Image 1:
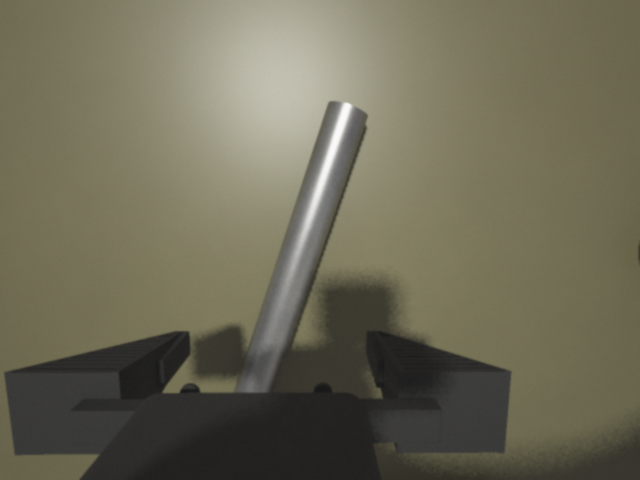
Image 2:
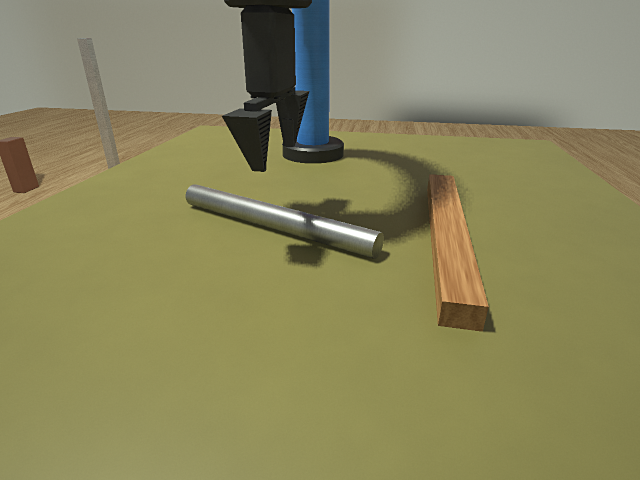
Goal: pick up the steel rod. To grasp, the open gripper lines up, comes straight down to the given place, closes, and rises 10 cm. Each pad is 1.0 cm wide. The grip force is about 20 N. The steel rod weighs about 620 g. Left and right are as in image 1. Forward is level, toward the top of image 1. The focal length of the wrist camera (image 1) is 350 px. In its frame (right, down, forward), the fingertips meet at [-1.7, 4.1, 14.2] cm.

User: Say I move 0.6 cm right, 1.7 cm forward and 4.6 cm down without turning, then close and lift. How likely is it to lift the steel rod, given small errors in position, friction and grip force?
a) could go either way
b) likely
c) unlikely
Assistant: c

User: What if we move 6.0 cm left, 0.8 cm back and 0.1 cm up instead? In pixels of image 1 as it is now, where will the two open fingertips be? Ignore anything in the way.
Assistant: [41, 362] and [218, 362]

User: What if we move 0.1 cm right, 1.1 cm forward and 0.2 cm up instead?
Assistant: [189, 317] and [368, 317]

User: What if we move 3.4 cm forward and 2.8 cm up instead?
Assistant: [153, 277] and [380, 277]

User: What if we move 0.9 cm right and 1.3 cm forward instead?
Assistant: [211, 311] and [389, 311]

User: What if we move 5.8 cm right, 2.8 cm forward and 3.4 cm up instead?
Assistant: [340, 299] and [575, 299]

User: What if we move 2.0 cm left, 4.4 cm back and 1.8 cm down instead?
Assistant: [166, 414] and [317, 413]

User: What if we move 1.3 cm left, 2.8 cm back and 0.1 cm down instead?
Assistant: [163, 405] and [334, 404]

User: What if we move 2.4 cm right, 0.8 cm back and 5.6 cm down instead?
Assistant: [268, 313] and [393, 313]
